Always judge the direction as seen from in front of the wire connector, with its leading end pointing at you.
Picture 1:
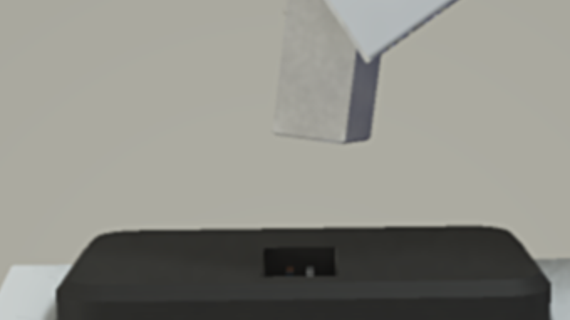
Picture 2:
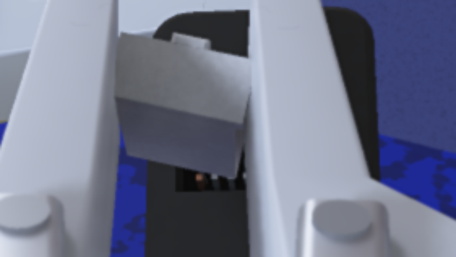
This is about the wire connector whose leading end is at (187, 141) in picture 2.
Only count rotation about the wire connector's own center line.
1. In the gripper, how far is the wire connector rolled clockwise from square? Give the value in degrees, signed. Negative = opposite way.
-12
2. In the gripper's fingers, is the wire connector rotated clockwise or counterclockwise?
counterclockwise
